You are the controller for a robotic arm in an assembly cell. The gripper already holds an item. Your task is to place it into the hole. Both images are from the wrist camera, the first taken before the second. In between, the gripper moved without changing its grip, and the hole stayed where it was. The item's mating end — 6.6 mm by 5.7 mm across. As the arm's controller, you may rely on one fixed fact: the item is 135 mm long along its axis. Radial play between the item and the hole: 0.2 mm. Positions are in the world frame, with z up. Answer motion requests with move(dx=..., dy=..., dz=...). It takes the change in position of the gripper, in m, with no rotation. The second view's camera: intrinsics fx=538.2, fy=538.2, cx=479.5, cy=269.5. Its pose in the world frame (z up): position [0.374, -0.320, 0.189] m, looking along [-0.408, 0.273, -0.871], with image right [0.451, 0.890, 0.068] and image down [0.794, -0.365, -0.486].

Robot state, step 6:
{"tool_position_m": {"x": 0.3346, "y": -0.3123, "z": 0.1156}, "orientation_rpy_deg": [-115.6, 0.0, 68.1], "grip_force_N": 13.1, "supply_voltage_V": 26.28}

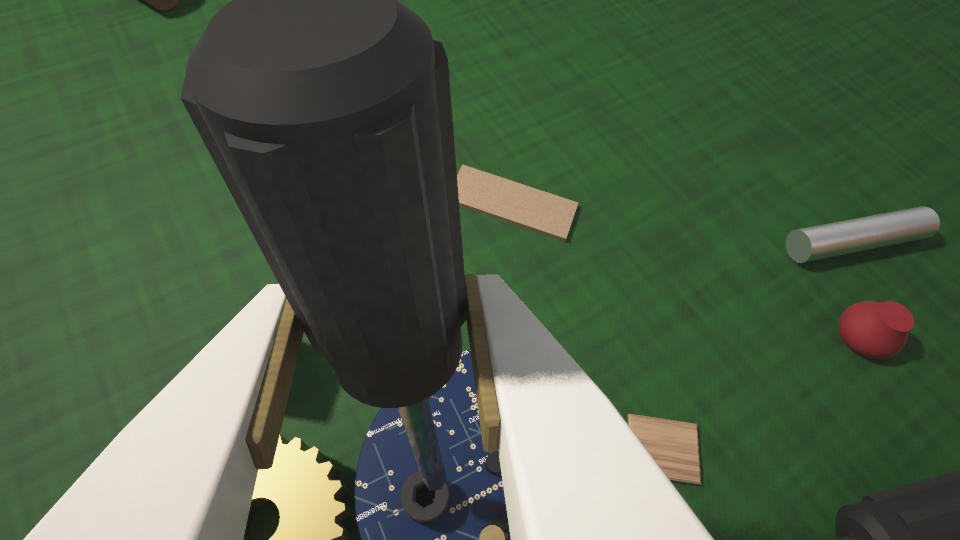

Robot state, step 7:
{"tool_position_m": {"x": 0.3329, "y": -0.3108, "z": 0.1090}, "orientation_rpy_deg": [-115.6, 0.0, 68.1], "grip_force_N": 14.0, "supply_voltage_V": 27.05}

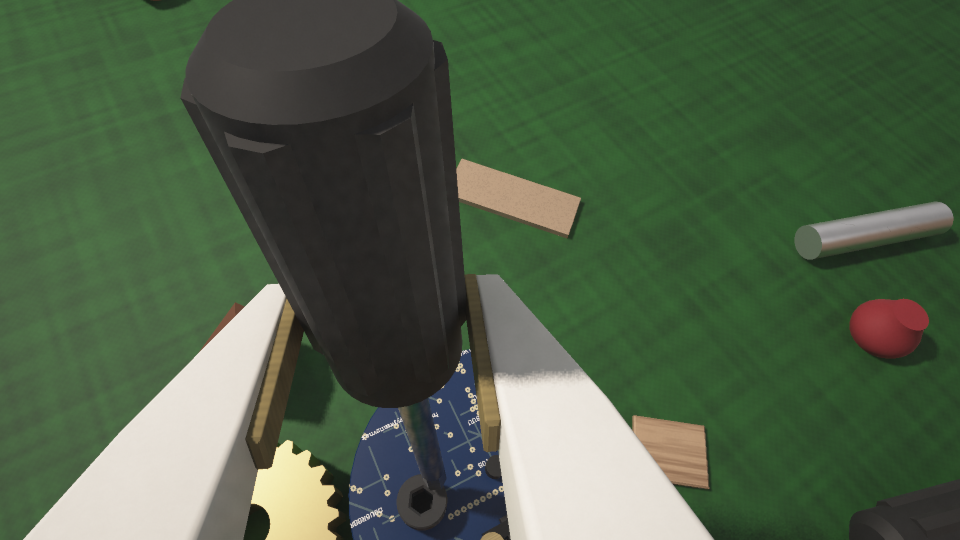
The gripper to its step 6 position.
move(dx=0.0017, dy=-0.0015, dz=0.0066)
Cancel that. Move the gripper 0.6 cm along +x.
move(dx=0.0060, dy=0.0000, dz=0.0000)
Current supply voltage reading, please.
27.05 V
